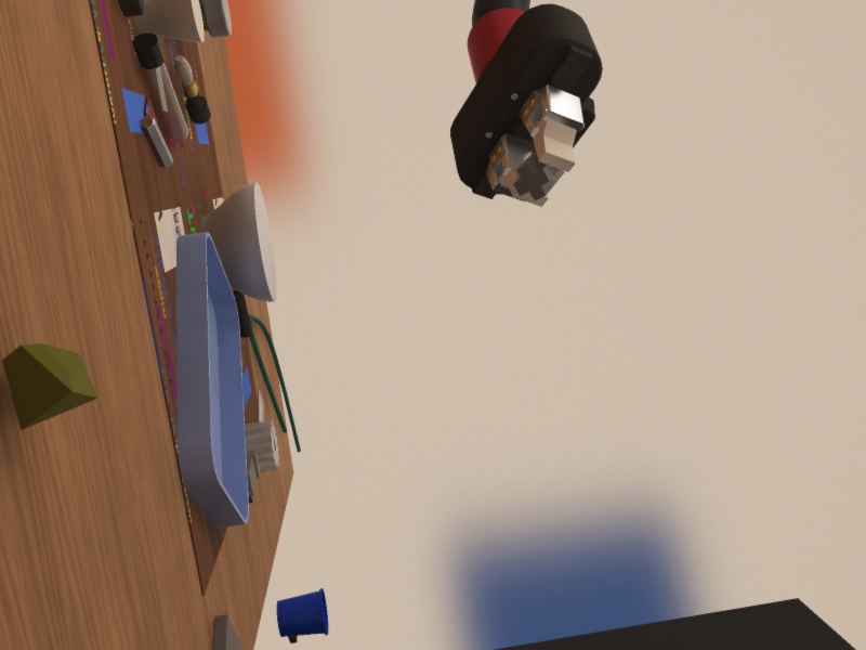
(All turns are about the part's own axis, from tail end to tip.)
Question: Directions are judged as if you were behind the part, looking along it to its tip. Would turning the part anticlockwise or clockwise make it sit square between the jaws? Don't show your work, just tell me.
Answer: clockwise

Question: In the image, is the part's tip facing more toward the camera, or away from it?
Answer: toward

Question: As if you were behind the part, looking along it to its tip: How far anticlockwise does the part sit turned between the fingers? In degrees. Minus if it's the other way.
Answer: 24

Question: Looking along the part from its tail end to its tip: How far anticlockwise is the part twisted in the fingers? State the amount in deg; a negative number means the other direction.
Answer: 24
